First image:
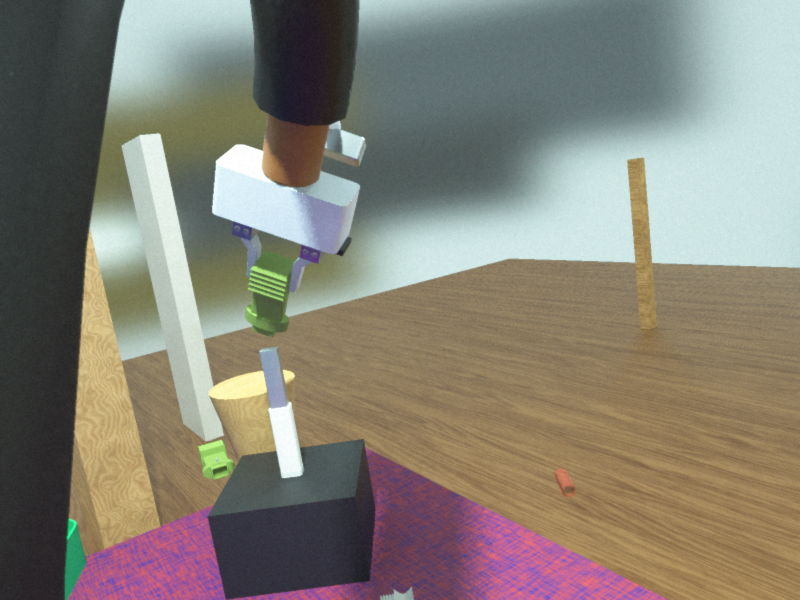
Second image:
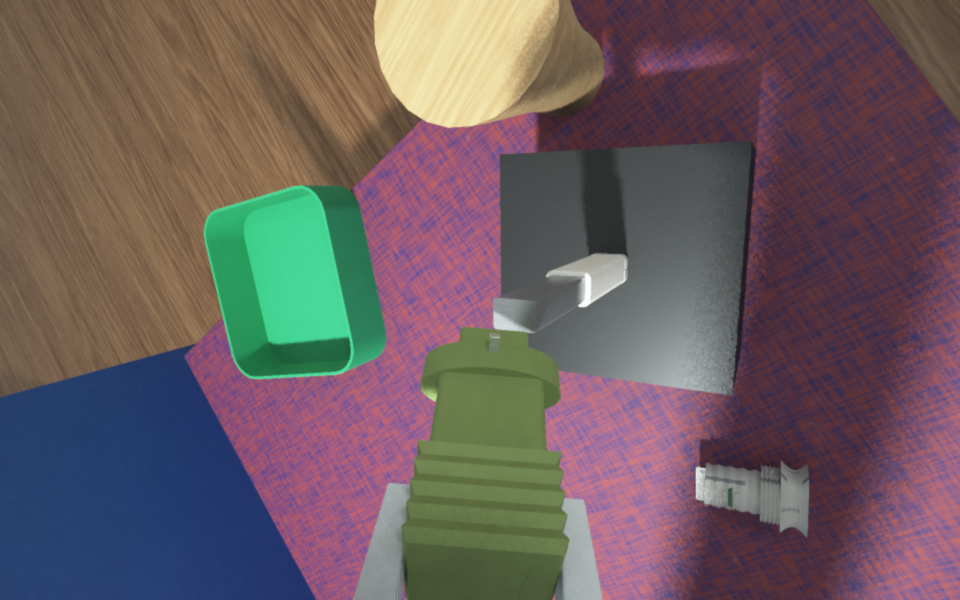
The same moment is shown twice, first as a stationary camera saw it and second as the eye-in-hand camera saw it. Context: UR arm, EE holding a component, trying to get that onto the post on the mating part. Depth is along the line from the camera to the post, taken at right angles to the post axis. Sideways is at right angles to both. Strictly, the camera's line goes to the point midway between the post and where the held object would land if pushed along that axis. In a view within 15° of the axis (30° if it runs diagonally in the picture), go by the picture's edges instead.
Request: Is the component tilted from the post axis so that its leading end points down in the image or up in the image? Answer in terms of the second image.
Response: up

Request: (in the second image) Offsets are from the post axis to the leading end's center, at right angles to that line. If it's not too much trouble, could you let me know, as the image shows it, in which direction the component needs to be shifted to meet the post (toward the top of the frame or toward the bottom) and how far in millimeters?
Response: Toward the top of the frame, 6.2 mm

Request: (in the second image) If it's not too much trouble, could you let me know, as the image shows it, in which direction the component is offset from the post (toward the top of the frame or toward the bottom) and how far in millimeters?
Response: Toward the bottom of the frame, 6.2 mm

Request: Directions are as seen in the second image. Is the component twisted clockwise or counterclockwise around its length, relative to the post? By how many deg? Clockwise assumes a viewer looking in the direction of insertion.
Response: clockwise, 11°

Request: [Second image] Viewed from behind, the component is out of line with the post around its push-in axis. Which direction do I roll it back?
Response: Counterclockwise

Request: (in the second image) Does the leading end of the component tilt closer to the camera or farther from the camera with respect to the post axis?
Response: farther

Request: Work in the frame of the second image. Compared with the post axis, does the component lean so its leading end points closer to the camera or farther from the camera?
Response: farther

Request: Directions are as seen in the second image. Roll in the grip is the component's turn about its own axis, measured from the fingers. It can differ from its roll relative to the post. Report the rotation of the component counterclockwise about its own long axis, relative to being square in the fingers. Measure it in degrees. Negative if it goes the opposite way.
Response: 0

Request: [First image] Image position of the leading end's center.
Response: (265, 329)

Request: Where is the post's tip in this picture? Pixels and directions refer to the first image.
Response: (268, 349)

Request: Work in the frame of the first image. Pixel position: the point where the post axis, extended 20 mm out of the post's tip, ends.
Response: (265, 329)

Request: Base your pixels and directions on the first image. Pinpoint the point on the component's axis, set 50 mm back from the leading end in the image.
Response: (271, 287)

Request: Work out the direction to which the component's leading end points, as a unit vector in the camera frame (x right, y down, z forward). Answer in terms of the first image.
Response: [-0.24, 0.78, 0.58]

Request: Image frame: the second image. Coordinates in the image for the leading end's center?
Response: (492, 347)

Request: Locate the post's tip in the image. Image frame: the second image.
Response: (514, 315)

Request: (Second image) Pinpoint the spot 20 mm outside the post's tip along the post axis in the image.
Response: (489, 327)

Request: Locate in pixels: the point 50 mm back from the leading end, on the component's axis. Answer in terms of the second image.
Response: (485, 478)

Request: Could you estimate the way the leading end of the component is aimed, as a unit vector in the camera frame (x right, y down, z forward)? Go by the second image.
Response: [0.05, -0.59, 0.81]

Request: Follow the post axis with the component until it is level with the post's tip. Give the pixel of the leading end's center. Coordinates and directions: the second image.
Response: (518, 332)

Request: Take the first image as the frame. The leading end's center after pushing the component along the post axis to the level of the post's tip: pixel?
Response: (269, 350)

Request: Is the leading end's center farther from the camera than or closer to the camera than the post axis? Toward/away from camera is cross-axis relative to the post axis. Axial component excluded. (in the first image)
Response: closer

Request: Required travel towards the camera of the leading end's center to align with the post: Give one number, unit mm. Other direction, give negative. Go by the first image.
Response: -6.4

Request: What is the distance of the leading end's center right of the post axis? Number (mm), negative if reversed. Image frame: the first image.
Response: +0.1
